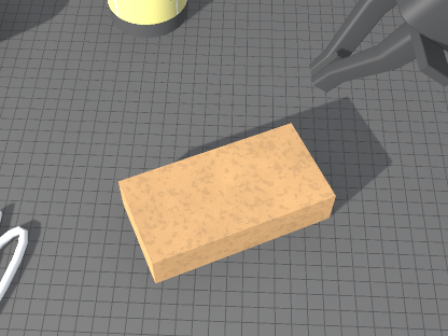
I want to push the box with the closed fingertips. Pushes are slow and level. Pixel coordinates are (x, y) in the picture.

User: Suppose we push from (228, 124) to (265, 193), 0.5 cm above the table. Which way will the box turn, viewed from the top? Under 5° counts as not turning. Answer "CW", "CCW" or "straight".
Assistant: CW
